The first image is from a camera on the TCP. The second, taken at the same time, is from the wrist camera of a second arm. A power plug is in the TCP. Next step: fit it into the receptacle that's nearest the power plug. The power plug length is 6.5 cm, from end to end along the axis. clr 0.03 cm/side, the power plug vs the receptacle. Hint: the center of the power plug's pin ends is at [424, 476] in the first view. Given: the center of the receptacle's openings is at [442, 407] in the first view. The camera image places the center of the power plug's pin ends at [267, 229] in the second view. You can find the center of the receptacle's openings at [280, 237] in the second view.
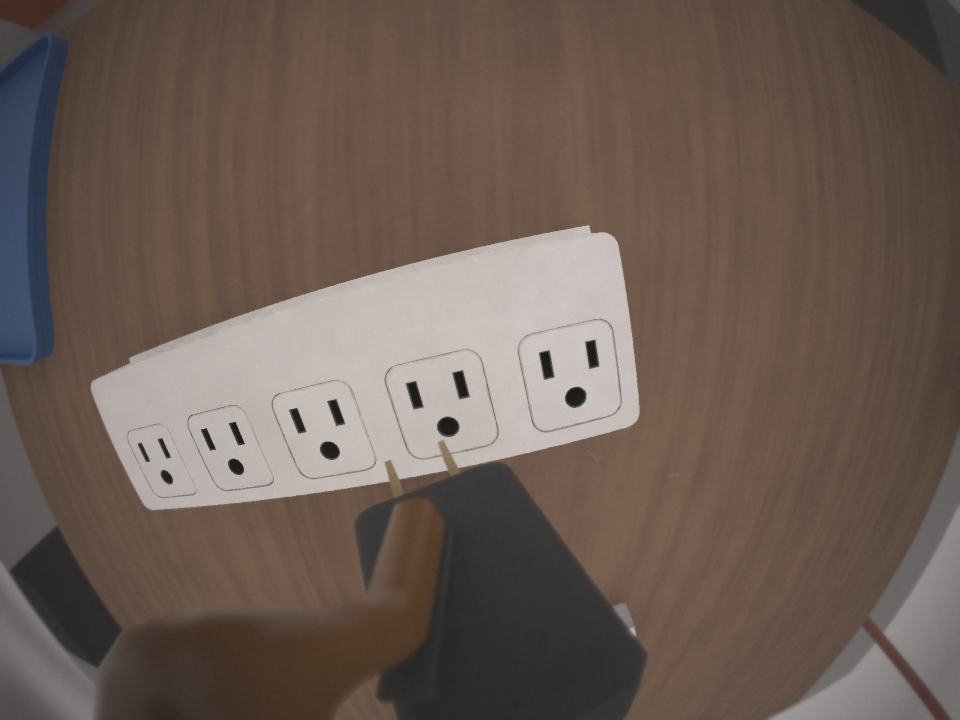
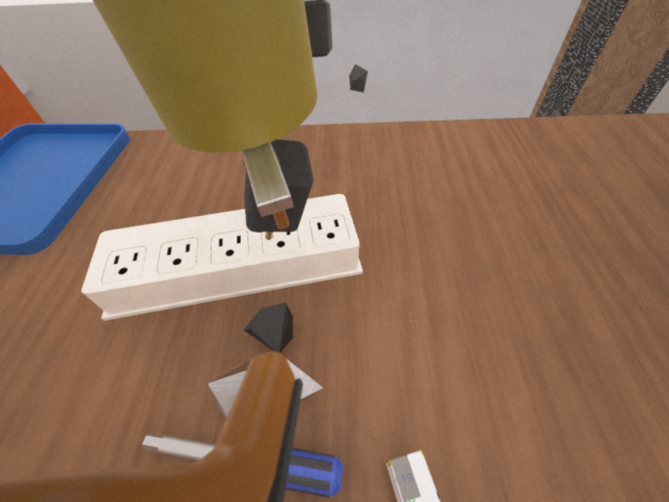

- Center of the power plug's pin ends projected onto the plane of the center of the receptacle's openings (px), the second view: [272, 248]
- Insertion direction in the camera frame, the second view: [0.04, 0.62, 0.78]
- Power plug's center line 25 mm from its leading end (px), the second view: [272, 206]
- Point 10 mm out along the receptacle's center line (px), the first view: [440, 423]
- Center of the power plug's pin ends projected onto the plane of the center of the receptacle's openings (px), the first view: [429, 439]
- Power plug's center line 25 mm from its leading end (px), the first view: [456, 553]
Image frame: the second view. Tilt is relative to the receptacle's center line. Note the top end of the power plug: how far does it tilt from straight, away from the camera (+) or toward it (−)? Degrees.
-12°
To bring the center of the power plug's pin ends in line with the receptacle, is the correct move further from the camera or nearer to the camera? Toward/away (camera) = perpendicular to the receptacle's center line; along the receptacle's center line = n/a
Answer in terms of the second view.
Further
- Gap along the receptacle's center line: 19.2 mm
